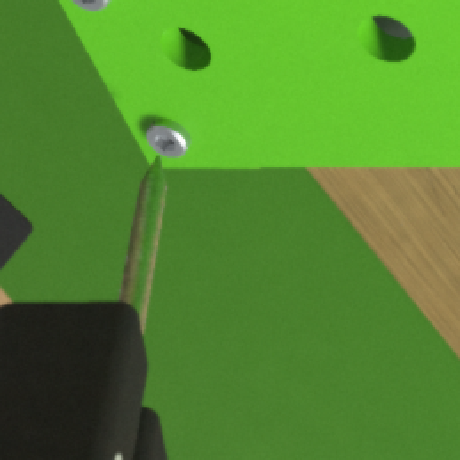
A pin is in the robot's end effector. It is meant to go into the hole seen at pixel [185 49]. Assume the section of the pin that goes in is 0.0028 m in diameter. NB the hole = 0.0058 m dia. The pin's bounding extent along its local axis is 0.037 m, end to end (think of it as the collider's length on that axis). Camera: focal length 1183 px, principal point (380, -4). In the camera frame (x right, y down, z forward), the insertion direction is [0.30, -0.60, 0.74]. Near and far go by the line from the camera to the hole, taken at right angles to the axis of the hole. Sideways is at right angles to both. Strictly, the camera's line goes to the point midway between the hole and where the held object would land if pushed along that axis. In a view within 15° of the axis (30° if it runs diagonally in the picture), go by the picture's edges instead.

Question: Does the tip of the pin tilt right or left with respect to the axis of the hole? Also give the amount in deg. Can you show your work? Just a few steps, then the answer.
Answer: Tip at (158, 156)
10 mm back along its center line: (145, 233)
If it were straight, that would be at (113, 227)
The difference has a component of 29.3 px right
At about 10.19 px/mm, that's 29.3 / 10.19 = 2.9 mm
Its tail end leans asin(2.9 / 10) = 17° that way, so its tip points left
Answer: 17 deg left

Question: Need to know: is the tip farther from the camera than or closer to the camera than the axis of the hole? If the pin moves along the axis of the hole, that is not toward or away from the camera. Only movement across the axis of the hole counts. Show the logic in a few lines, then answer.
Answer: Tip at (158, 156), hole at (185, 49)
Gap along the axis ≈ 6.7 mm
Pushed straight in, it lands at (185, 113)
Its miss has a component of 54.4 px farther from the camera
Scale that way ≈ 6.06 px/mm
Offset = 54.4 / 6.06 = 9.0 mm
Answer: farther

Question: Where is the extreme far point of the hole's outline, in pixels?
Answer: (176, 64)

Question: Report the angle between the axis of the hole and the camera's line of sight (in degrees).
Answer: 49

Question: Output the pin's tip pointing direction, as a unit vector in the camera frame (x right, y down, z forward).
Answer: [-0.01, -0.65, 0.76]
